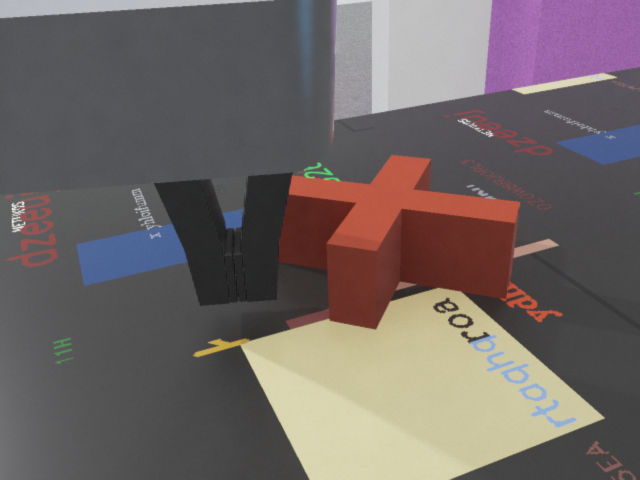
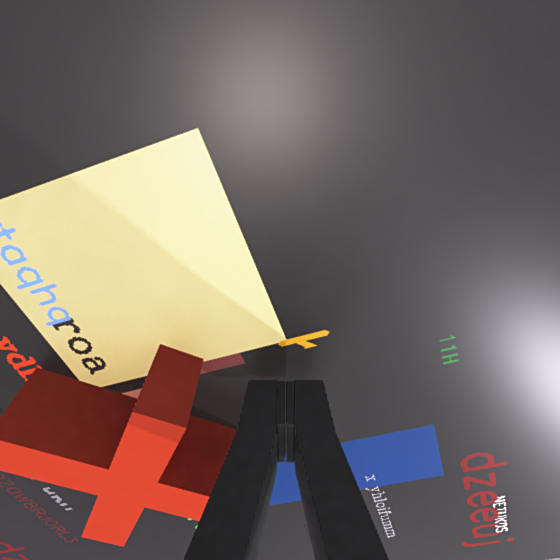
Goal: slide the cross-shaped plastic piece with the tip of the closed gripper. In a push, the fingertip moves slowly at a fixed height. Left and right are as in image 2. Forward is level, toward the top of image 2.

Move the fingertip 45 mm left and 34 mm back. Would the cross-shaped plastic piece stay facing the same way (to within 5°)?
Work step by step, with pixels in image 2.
The push goes from (285, 399) to (163, 461).
In image 2, it goes mostly left.
The center of mass is at (140, 450). Projected to the push's height, it's at (144, 438).
The push's line passes below the center of mass.
Pushing left, below the center of mass, turns it clockwise.
Answer: No.

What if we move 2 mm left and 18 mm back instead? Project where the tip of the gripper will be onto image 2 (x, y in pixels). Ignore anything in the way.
(281, 435)
